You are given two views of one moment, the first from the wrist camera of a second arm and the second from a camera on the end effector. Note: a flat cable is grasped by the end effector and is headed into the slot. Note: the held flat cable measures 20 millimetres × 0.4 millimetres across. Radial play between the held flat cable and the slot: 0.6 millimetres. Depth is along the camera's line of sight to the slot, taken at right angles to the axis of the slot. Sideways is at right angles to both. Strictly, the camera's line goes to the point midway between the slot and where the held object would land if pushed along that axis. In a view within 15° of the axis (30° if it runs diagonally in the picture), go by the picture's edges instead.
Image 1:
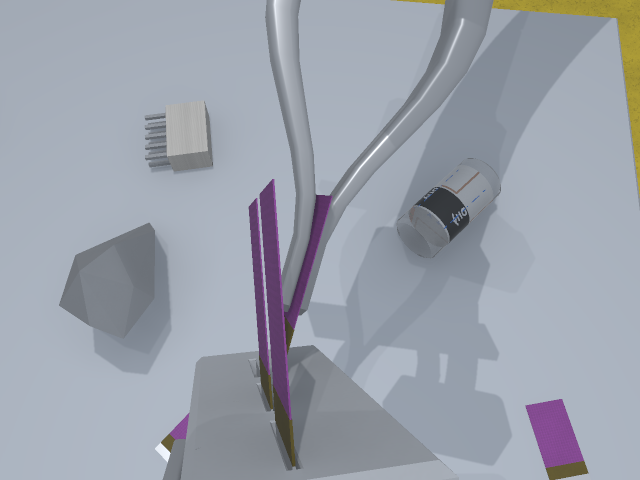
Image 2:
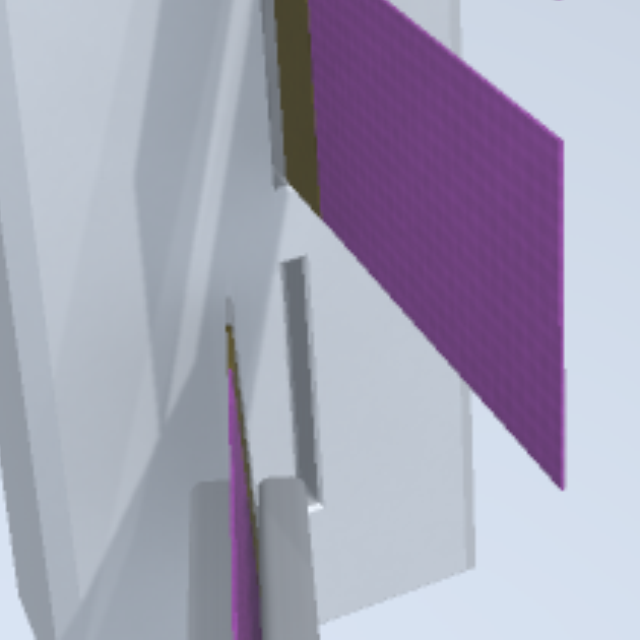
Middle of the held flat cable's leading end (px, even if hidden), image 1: (276, 359)
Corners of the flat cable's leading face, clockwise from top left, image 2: (226, 303), (232, 302), (261, 542), (255, 543)
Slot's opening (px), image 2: (302, 389)
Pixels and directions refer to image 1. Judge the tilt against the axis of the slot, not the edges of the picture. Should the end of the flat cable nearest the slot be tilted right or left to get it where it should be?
right
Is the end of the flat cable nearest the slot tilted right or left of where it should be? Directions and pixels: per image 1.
left
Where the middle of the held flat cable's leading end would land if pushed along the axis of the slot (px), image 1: (276, 364)
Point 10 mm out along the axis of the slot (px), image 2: (359, 467)
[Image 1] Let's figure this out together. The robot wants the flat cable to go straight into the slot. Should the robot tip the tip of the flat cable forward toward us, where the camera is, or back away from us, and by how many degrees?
Forward toward us, 5 degrees.
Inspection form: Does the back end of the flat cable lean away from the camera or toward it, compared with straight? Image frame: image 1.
The back end leans 5° toward the camera.
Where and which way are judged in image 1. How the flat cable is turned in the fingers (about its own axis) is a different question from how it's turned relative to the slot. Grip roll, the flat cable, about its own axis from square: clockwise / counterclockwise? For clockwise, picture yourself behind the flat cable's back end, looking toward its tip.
Counterclockwise
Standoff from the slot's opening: 1.3 mm
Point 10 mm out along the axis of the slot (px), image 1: (252, 325)
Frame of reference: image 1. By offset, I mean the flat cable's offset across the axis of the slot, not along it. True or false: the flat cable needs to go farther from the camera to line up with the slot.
False
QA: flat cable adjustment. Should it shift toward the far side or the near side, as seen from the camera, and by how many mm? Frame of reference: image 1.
Near side, 0.9 mm
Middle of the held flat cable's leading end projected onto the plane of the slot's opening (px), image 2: (237, 415)
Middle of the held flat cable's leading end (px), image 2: (244, 425)
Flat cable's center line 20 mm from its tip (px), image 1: (298, 279)
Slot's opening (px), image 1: (255, 367)
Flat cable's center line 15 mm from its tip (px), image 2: (248, 551)
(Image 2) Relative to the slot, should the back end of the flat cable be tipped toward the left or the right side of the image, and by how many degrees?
Toward the right side, 15 degrees
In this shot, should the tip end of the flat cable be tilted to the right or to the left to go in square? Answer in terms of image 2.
It should be tilted to the left.
